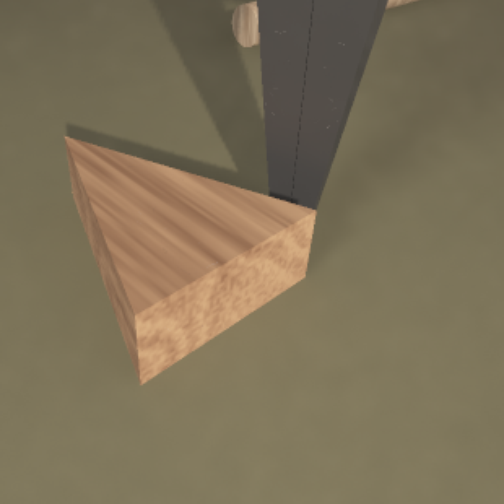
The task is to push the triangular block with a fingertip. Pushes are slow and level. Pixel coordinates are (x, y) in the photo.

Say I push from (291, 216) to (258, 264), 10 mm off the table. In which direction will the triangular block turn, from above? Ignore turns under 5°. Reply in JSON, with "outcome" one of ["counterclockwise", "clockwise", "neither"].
{"outcome": "clockwise"}

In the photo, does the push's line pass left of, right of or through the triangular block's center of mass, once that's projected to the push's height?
Right of it

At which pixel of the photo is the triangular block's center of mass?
(167, 243)

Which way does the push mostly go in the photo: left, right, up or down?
down
